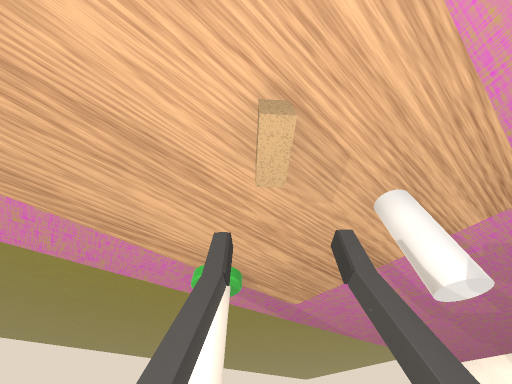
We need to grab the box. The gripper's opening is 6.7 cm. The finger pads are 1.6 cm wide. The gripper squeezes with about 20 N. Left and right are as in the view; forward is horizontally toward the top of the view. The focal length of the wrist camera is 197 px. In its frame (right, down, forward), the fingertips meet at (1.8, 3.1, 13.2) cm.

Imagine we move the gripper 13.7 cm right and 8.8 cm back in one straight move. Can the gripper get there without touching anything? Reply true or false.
false
